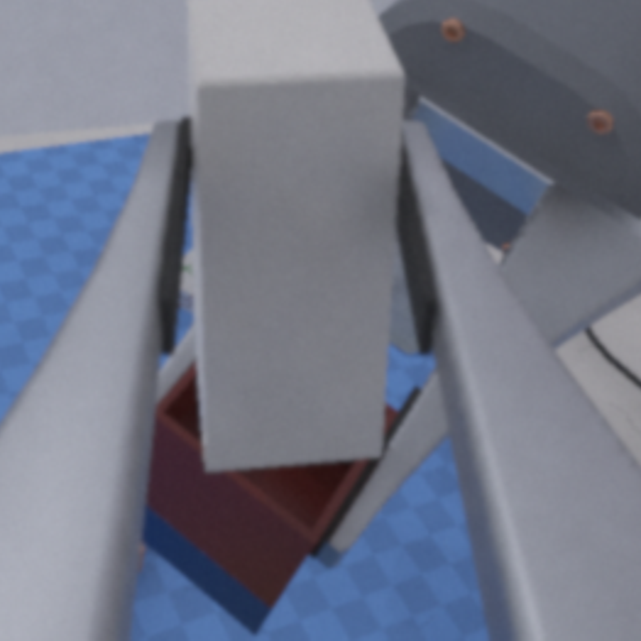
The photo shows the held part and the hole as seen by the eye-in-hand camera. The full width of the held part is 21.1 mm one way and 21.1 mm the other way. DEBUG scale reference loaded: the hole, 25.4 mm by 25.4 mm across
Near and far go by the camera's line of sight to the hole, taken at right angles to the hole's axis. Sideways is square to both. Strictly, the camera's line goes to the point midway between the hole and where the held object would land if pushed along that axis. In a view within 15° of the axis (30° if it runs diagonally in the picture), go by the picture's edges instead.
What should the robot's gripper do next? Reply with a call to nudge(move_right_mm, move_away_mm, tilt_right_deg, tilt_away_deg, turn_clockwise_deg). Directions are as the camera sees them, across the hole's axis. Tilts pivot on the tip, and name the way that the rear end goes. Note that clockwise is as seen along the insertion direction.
nudge(0.2, 13.8, 21, 0, 36)
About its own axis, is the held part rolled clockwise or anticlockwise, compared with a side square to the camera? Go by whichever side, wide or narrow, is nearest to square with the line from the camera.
Anticlockwise
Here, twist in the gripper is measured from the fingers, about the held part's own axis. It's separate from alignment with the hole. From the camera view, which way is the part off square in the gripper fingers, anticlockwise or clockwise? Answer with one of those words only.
anticlockwise
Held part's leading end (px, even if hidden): (283, 401)
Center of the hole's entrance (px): (279, 411)
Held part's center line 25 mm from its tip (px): (285, 239)
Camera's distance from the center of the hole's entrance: 17.7 cm
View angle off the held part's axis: 46°
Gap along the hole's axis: 17.8 mm
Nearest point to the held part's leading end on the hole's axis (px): (323, 333)
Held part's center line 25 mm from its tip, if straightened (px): (356, 271)
